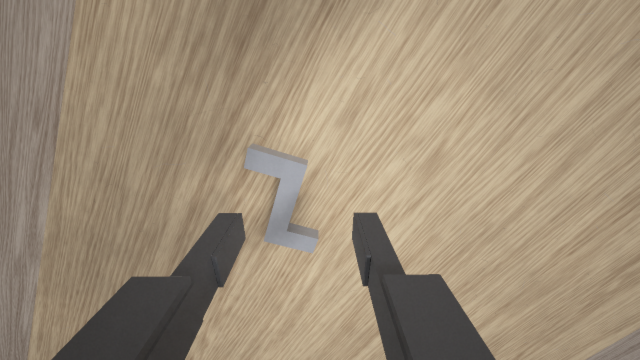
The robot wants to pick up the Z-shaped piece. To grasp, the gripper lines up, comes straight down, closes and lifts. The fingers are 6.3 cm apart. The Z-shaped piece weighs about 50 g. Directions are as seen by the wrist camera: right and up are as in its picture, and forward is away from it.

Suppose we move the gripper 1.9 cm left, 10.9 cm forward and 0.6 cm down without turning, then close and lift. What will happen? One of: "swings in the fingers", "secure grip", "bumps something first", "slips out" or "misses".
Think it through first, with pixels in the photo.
Open fingertips: [261, 210] and [320, 210]
Their height above the table: 0.5 cm
Way in: clear.
The fingers overlap it by 1.1 cm from their tips.
Width at the pads: 2.3 cm
Once gripped, the pads press on it head-on.
Weight: about 50 g
Center of mass: [284, 202], 1.2 cm horizontally from the middle of where it's gripped
The pads can hold that.
Answer: secure grip
